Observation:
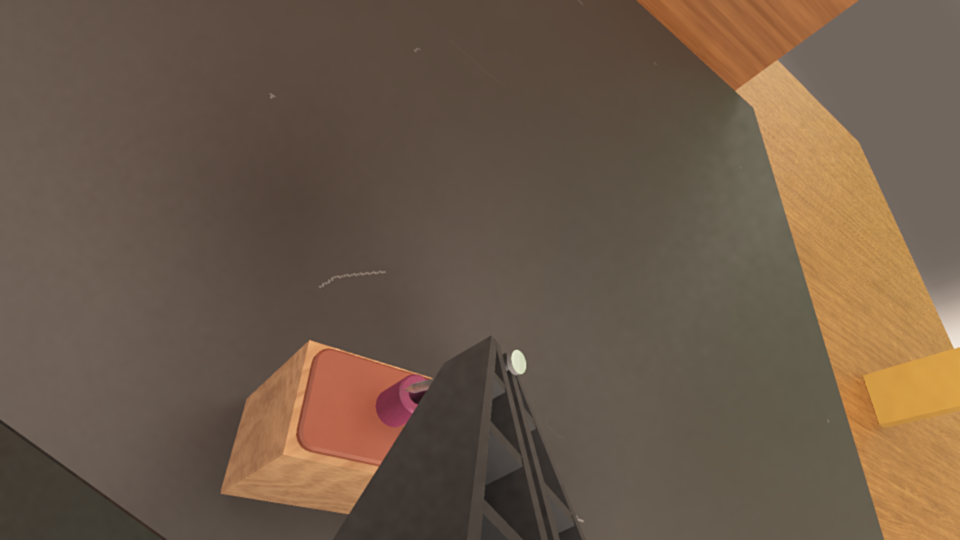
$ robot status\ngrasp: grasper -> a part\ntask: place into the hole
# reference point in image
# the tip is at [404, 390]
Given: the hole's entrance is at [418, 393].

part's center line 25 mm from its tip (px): [506, 365]
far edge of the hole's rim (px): [426, 388]
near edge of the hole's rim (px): [410, 398]
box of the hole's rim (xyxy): [408, 382, 428, 404]
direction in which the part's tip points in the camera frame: [-0.76, 0.30, 0.58]
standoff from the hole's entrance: 0.2 mm
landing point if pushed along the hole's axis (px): [403, 390]
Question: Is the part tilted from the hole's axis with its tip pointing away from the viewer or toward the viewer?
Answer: toward
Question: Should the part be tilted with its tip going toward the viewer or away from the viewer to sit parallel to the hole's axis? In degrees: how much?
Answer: away, 9°
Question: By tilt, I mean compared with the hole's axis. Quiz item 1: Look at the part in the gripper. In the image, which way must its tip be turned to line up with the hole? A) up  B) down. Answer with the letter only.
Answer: B
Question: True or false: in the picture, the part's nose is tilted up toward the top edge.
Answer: True
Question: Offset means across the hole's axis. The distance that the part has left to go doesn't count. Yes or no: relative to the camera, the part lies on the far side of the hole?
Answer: No
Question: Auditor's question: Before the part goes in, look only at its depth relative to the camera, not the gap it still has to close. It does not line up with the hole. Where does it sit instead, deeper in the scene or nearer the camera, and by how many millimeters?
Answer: Nearer the camera, 2.7 mm
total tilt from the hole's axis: 14°
